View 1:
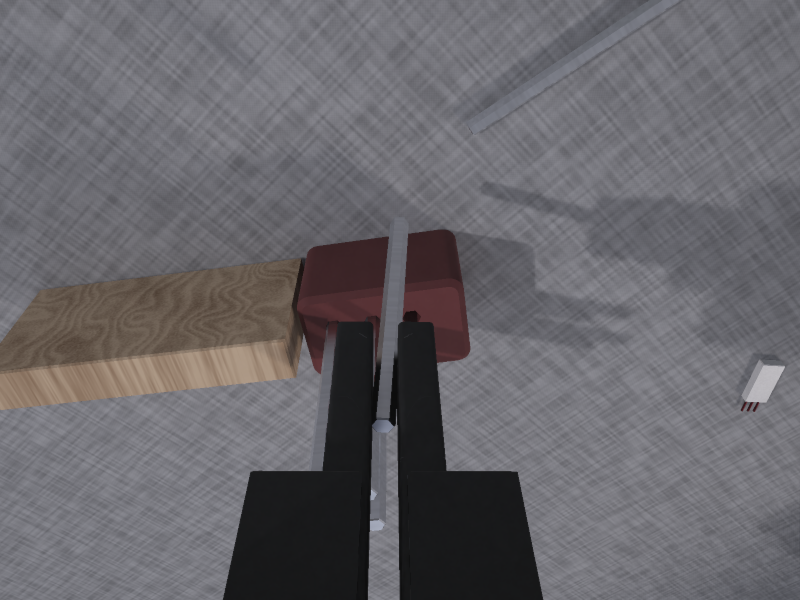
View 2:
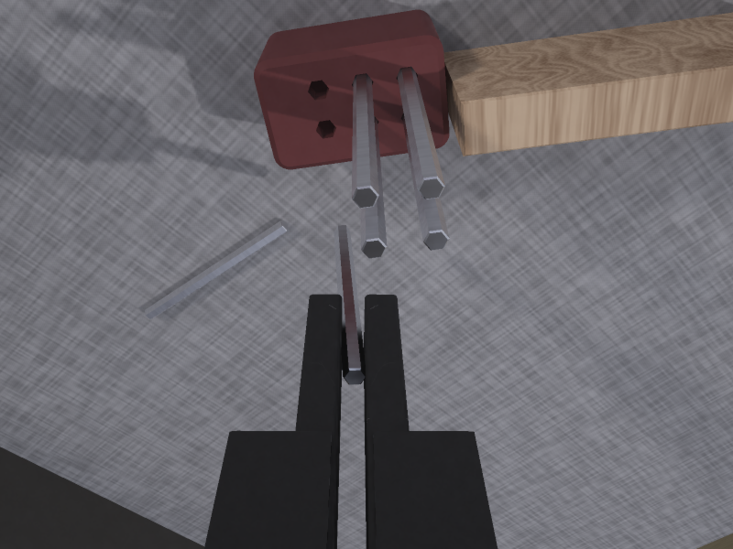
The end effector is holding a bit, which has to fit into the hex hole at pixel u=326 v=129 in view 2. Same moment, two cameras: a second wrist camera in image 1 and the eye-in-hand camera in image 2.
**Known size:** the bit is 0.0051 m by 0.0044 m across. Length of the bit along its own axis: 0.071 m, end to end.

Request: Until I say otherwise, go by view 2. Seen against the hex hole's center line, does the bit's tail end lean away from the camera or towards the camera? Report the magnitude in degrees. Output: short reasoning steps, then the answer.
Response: If it were straight, the bit would be seen about 31° from end-on
It's seen about 26° from end-on
Its tail end leans 31 - 26 = 5° towards the camera, so its tip points away from the camera
=> Towards, 5 degrees
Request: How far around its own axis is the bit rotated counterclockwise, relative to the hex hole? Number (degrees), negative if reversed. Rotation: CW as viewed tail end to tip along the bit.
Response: -9
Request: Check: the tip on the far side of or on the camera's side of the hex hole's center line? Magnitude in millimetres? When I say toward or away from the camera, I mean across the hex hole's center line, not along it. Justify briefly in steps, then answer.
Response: View 2: tip at (342, 231), hex hole at (326, 129)
View 1: tip at (399, 222), hex hole at (411, 317)
Let g be the gap along the axis, d the offset away from view 2's camera, and s the offset to the right in view 2
s ≈ 6.6 mm
In view 2 it looks 30.2 mm out along the axis: 0.37 g + 0.93 d - 0.05 s = 30.2
In view 1 it looks -26.5 mm out along the axis: 0.6 g - 0.79 d - 0.11 s = -26.5
Solving: g = 0.2 mm, d = 32.8 mm
=> Far side, 32.8 mm
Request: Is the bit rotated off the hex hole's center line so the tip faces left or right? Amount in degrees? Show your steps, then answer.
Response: Tip at (342, 231)
50 mm back along its center line: (349, 320)
If it were straight, that would be at (338, 336)
The difference has a component of 10.5 px right
At about 4.11 px/mm, that's 10.5 / 4.11 = 2.6 mm
Its tail end leans asin(2.6 / 50) = 3° that way, so its tip points left
=> Left, 3 degrees
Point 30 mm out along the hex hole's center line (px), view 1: (414, 384)
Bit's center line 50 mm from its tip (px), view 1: (389, 349)
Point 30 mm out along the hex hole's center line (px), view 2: (321, 176)
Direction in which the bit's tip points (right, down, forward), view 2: [-0.07, -0.49, 0.87]
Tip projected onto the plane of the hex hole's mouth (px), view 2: (342, 230)
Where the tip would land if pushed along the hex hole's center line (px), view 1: (399, 222)
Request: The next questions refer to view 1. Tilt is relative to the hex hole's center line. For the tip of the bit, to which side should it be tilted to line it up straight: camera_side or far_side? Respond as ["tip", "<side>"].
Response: ["tip", "far_side"]
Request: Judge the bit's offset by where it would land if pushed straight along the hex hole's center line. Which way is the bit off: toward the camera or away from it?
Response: Toward the camera, 33.3 mm.
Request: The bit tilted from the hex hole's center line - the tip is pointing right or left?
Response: Right
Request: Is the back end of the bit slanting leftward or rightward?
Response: It slants leftward.
